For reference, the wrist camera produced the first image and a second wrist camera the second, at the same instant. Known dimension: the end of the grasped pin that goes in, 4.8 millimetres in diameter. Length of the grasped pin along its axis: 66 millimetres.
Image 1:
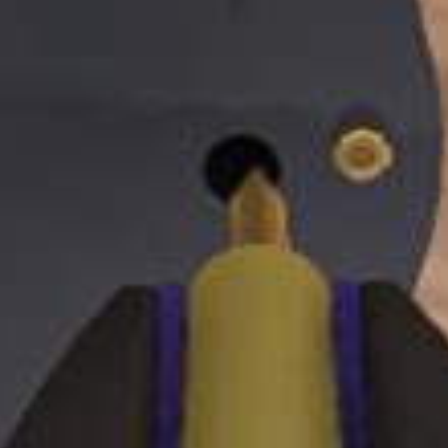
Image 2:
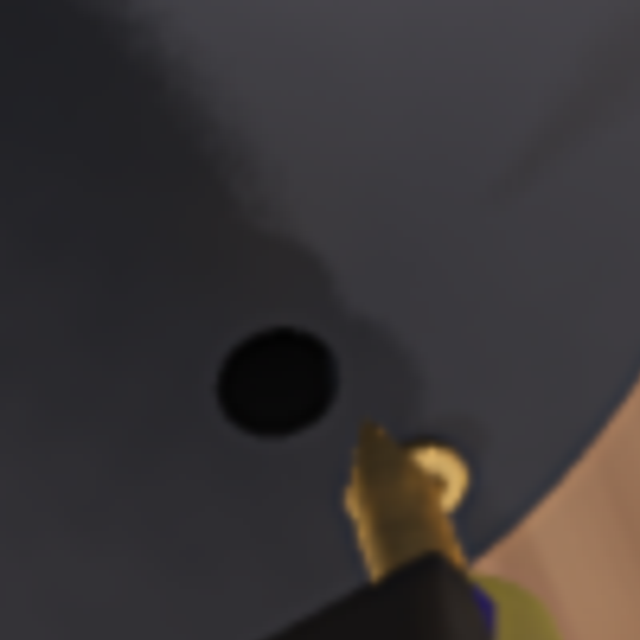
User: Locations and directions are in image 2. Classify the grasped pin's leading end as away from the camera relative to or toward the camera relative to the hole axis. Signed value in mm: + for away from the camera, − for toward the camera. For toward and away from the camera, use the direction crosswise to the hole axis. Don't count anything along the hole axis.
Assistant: 0.0
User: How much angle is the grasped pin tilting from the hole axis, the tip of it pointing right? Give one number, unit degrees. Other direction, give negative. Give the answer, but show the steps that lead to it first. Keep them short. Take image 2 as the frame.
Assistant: Tip at (366, 424)
10 mm back along its center line: (402, 524)
If it were straight, that would be at (407, 520)
The difference has a component of 6.7 px left
At about 18.8 px/mm, that's 6.7 / 18.8 = 0.4 mm
Its tail end leans asin(0.4 / 10) = 2° that way, so its tip points right
Answer: +2
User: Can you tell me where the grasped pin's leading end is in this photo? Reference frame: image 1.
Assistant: (256, 170)
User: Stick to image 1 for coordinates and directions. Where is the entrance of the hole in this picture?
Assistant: (241, 170)
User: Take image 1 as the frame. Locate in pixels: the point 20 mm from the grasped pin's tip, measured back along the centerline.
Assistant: (258, 289)
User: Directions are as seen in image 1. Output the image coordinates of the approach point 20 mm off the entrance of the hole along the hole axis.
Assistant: (241, 273)
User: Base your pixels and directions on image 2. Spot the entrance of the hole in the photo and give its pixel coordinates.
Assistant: (278, 383)
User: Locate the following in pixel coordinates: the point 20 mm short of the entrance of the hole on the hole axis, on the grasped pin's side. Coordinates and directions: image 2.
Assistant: (351, 573)
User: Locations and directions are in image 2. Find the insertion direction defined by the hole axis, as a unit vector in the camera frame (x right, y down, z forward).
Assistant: [-0.23, -0.59, 0.77]
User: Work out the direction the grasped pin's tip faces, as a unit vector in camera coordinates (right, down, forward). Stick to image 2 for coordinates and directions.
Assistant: [-0.20, -0.61, 0.76]
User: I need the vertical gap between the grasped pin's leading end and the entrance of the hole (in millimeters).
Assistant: 7.5
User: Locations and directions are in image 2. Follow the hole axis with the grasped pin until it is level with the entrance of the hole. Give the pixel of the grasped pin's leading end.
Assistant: (338, 358)
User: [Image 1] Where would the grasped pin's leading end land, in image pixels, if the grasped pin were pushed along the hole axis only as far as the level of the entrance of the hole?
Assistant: (255, 135)
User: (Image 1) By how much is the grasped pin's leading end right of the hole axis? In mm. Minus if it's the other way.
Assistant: +1.3
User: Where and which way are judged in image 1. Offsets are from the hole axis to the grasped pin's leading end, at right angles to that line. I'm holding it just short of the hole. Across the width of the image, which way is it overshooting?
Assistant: To the right.
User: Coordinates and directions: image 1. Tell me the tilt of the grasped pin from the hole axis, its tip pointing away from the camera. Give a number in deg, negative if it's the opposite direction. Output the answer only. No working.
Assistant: -2
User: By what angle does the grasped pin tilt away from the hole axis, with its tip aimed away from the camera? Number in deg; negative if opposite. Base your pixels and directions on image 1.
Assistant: -2
